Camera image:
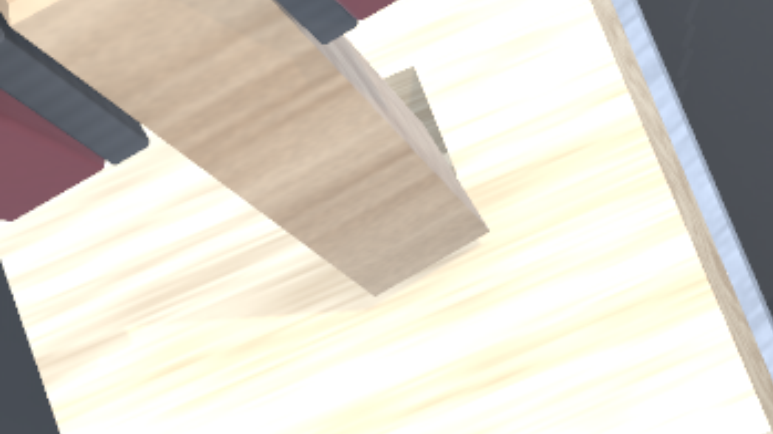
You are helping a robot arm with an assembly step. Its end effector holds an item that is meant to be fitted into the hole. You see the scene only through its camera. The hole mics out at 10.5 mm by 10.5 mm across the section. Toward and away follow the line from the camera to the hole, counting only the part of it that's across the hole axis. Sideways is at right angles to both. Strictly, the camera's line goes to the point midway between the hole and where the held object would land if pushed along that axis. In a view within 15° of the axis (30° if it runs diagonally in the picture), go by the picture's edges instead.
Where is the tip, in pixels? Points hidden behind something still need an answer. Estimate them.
(402, 212)

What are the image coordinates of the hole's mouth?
(374, 145)

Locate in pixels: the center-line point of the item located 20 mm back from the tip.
(312, 129)

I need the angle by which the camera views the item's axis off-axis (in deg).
23

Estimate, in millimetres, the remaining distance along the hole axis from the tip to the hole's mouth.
4 mm

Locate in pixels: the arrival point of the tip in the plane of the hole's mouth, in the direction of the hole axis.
(419, 228)

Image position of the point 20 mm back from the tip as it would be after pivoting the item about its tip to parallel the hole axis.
(284, 108)

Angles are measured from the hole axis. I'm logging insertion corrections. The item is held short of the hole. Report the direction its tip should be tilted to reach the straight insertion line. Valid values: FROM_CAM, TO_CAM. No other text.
TO_CAM

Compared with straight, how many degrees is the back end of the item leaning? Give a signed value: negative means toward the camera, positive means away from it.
-7°

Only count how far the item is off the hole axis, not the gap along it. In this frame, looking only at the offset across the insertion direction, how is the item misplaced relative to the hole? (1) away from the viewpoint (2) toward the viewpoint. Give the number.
2

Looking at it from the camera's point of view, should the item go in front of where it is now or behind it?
behind

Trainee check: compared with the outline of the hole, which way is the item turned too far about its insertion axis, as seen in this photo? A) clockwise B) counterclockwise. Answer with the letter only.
B

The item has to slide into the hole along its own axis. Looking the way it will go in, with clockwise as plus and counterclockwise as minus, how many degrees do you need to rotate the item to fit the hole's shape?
+9°

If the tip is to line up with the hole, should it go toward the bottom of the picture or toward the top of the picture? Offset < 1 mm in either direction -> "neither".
Up

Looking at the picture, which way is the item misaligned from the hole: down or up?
Down
